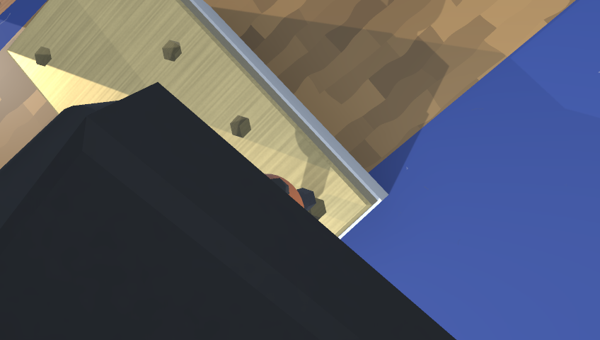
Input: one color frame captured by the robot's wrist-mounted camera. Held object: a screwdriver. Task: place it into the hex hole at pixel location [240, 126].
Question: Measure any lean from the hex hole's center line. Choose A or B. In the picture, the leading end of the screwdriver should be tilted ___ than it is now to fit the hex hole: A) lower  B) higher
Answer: A
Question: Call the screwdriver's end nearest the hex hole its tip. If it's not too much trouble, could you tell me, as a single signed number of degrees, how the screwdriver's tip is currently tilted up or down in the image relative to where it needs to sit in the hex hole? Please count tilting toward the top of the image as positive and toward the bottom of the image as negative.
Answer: +5°
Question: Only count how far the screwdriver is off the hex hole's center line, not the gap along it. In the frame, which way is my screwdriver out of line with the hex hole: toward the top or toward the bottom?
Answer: bottom
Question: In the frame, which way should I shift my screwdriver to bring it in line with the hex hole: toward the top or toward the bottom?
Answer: top
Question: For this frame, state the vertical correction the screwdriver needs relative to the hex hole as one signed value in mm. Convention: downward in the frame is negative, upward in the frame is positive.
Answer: +26.0 mm
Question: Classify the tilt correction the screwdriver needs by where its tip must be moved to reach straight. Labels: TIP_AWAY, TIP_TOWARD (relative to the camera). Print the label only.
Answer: TIP_AWAY
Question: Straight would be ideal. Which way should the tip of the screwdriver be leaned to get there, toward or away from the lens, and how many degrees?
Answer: Away from the lens, 7°
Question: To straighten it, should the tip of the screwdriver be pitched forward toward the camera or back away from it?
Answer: The tip should be pitched back away from the camera.
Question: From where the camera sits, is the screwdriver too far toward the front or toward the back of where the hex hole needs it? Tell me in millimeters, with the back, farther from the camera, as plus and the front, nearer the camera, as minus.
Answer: -31.4 mm
